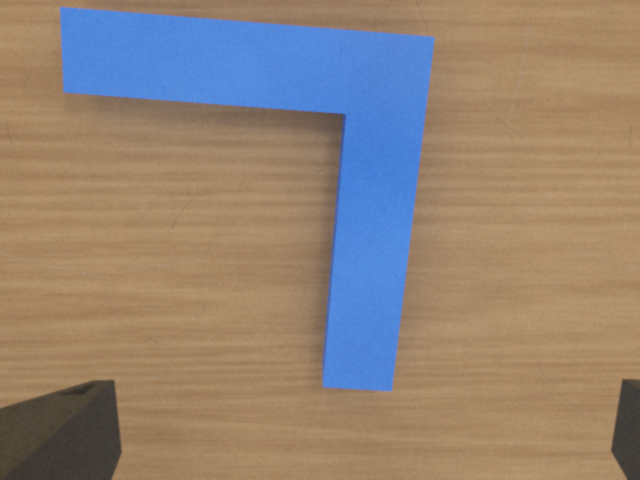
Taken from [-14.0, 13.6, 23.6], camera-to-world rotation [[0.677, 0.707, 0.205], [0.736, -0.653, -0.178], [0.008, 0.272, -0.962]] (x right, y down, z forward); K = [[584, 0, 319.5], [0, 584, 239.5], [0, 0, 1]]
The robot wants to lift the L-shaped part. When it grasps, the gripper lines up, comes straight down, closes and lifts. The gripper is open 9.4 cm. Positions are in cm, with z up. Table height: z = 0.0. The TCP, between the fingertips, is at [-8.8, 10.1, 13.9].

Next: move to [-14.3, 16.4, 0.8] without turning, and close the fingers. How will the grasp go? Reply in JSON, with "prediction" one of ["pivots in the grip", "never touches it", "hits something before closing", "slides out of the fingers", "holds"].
{"prediction": "hits something before closing"}

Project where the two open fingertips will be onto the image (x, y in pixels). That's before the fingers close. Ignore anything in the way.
[238, 14] and [495, 15]
